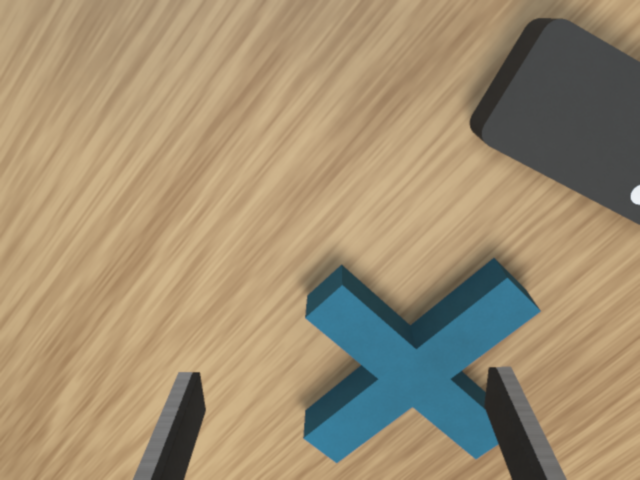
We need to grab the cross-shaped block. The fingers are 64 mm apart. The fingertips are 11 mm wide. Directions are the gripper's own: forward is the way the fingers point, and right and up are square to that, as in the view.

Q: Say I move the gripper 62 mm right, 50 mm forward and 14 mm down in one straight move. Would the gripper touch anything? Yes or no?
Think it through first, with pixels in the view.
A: Path of the gripper's tip: [343, 388] to [536, 317]
Height above the table: 91 mm to 42 mm
Nothing is in the way.
Answer: No

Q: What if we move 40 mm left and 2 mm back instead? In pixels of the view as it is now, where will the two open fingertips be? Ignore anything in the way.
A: [26, 399] and [305, 395]

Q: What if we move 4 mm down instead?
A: [206, 404] and [483, 400]

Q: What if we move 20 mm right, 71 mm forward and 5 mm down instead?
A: [306, 269] and [488, 265]

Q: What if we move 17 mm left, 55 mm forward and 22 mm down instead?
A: [199, 334] and [386, 331]

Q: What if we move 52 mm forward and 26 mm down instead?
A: [247, 349] and [437, 346]

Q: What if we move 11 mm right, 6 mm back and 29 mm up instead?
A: [232, 292] and [563, 285]

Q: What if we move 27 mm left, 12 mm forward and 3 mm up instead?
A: [107, 349] and [364, 344]

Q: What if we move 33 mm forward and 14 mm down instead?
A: [234, 354] and [451, 351]
